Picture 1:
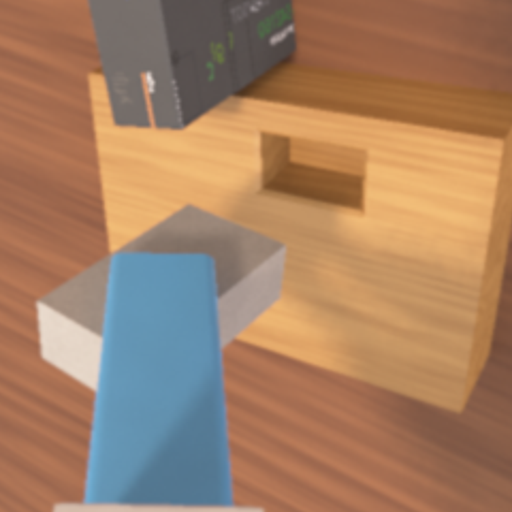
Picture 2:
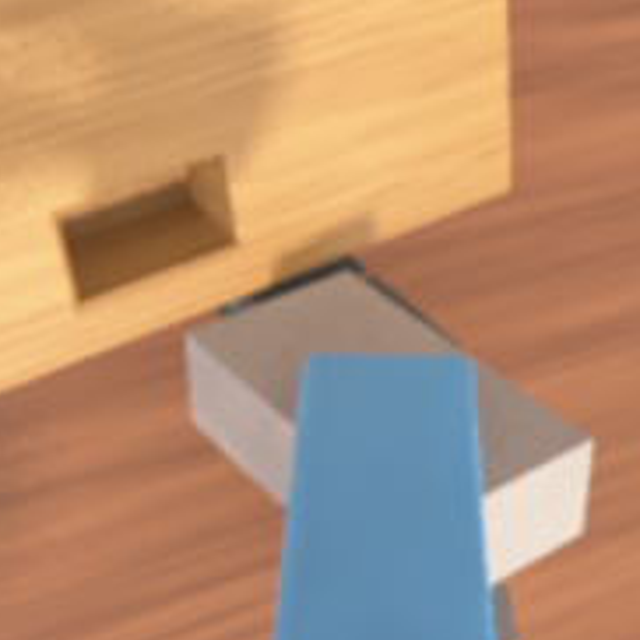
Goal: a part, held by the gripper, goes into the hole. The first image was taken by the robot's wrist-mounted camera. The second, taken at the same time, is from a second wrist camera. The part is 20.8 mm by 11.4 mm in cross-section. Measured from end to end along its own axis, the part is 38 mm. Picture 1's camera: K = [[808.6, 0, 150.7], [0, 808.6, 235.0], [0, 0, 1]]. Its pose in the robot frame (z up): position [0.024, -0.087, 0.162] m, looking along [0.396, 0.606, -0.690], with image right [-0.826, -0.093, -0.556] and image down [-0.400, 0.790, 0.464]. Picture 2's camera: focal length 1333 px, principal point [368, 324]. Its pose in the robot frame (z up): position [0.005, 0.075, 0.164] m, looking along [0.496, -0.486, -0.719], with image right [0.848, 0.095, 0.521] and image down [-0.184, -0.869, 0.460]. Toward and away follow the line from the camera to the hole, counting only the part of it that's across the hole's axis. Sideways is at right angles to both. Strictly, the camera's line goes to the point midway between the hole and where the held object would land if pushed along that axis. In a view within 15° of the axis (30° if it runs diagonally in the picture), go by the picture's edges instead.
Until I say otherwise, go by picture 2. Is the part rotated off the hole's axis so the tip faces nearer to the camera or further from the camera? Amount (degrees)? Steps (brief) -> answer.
If it were straight, the part would be seen about 42° from end-on
It's seen about 46° from end-on
Its tail end leans 46 - 42 = 4° further from the camera, so its tip points nearer to the camera
So: Nearer, 4 degrees

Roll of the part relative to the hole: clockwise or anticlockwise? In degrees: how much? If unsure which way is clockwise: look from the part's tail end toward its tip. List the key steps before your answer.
Across its tip, its midline runs from [189, 378] to [347, 314]
Matched to the hole, that would run from [190, 386] to [347, 307]
So it's rolled about 5° clockwise
So: Clockwise, 5 degrees

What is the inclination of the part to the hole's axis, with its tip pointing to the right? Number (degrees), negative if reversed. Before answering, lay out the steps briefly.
Tip at [271, 345]
30 mm back along its center line: [449, 487]
If it were straight, that would be at [422, 497]
The difference has a component of 26.2 px to the right
At about 10.7 px/mm, that's 26.2 / 10.7 = 2.4 mm
Its tail end leans asin(2.4 / 30) = 5° that way, so its tip points to the left
So: -5
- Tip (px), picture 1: [233, 250]
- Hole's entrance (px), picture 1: [308, 172]
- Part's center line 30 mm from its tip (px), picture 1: [122, 333]
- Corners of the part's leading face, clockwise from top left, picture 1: [188, 203], [286, 244], [280, 298], [186, 255]
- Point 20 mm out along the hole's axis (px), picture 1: [263, 216]
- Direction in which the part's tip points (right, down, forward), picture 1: [0.64, -0.42, 0.64]
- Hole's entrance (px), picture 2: [154, 232]
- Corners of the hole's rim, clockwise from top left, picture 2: [59, 215], [227, 157], [241, 246], [81, 307]
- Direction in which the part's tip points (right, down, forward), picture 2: [-0.61, -0.44, 0.66]
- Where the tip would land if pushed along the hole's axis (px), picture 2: [152, 226]
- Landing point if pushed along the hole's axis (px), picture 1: [308, 176]

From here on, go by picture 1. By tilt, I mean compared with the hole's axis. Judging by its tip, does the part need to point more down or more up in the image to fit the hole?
up

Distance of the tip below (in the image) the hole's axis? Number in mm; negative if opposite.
0.6
